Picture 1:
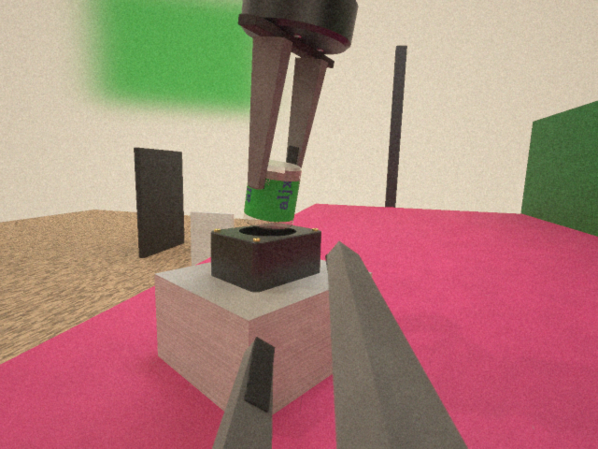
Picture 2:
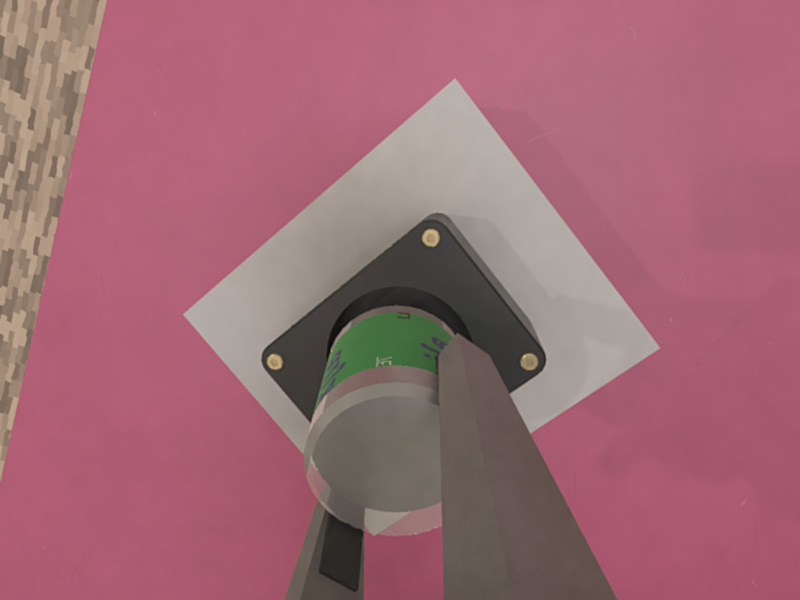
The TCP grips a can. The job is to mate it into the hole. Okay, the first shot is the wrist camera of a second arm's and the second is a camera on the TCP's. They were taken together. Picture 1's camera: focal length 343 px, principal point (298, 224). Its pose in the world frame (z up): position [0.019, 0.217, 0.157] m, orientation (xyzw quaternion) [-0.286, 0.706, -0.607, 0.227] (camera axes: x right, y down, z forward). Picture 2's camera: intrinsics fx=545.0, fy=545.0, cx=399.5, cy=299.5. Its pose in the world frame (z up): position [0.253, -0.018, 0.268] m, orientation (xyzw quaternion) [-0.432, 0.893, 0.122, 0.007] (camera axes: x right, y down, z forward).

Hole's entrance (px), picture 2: (399, 359)
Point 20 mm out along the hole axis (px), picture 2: (391, 382)
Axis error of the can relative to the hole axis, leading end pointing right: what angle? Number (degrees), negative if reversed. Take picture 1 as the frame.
-7
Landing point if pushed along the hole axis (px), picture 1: (267, 230)
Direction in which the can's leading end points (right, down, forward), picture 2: [0.00, -0.35, 0.94]
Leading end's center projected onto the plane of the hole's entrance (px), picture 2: (399, 359)
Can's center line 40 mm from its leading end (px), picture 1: (275, 174)
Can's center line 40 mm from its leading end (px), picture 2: (395, 445)
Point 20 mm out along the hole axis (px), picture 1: (268, 206)
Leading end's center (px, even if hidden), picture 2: (396, 366)
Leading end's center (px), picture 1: (267, 222)
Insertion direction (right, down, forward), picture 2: [0.12, -0.21, 0.97]
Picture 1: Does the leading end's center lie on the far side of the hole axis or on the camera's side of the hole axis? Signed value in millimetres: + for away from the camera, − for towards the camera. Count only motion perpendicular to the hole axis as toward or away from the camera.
0.2
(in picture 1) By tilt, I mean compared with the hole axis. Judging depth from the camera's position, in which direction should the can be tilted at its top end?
Away from the camera's position
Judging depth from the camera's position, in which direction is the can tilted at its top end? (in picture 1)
Toward the camera's position
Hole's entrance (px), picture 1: (267, 230)
